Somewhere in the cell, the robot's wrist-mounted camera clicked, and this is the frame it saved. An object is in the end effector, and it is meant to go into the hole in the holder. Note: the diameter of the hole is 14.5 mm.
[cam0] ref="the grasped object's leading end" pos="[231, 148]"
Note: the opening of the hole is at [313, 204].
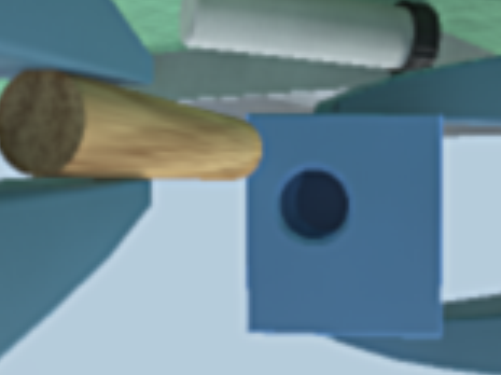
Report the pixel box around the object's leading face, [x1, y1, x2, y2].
[202, 117, 261, 180]

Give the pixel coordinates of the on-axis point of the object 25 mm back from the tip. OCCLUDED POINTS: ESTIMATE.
[183, 142]

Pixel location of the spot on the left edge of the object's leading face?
[202, 148]

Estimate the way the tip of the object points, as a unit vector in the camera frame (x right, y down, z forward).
[0.04, 0.05, 1.00]

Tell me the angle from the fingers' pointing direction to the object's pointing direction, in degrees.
9

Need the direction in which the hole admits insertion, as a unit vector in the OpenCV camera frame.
[-0.02, 0.03, 1.00]

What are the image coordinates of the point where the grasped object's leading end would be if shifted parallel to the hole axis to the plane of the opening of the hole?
[260, 150]

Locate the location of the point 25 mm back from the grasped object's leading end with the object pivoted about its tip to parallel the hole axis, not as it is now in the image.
[192, 146]

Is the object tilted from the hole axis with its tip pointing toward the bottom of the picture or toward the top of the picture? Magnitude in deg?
1 degree down

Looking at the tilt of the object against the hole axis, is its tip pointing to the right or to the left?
Right

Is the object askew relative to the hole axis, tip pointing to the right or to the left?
Right

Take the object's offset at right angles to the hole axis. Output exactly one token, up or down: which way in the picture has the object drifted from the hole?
up

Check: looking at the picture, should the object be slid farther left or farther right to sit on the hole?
Farther right

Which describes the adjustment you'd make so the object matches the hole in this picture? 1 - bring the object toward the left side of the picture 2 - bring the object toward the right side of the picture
2

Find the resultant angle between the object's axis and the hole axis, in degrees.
3
